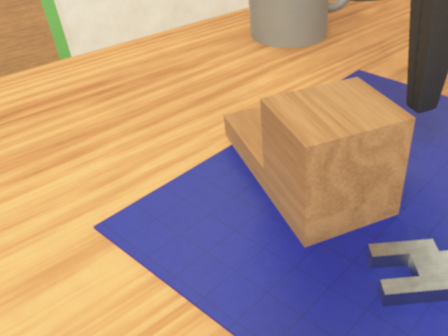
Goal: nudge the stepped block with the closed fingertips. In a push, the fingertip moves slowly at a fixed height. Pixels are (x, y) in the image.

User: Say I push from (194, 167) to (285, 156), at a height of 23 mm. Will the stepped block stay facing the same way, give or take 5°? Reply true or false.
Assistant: true

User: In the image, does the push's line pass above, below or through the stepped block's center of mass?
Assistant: Through it

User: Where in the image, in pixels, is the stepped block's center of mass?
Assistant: (317, 152)

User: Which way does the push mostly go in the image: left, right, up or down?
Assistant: right
